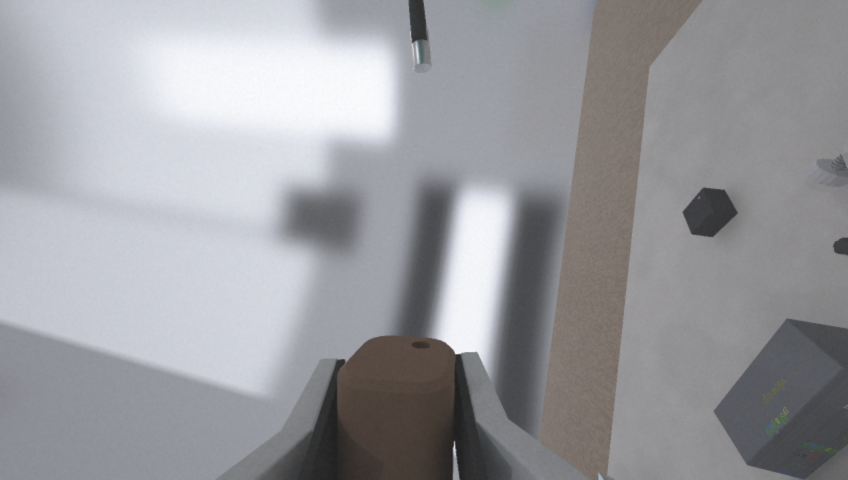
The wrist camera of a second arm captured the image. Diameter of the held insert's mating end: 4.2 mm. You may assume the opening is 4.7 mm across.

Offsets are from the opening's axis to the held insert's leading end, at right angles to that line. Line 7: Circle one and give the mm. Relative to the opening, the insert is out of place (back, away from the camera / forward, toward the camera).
Forward, toward the camera, 1.4 mm
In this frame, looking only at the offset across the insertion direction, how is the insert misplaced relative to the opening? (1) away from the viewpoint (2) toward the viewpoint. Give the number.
2
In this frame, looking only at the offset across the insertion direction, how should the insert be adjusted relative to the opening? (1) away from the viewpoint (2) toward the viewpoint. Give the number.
1
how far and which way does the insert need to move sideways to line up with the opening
0.7 mm right
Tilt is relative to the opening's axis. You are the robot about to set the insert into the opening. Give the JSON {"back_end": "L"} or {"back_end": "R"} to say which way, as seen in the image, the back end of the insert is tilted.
{"back_end": "L"}
